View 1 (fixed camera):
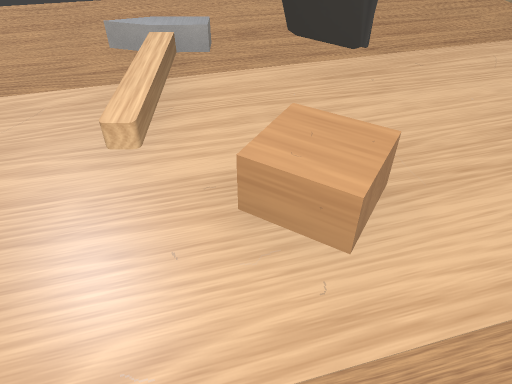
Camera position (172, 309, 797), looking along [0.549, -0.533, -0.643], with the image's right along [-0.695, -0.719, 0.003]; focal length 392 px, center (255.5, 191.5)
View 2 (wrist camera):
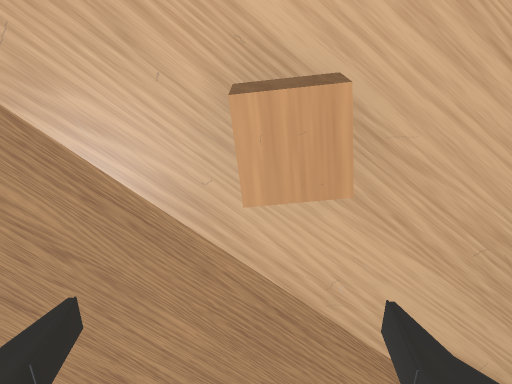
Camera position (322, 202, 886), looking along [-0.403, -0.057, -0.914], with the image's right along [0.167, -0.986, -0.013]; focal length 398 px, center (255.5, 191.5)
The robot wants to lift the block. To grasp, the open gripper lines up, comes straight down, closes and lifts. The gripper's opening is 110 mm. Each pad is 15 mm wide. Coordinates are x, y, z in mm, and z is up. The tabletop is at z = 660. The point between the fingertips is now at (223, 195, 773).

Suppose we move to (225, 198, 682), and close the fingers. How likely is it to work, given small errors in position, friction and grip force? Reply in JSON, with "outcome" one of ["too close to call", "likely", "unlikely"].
{"outcome": "unlikely"}
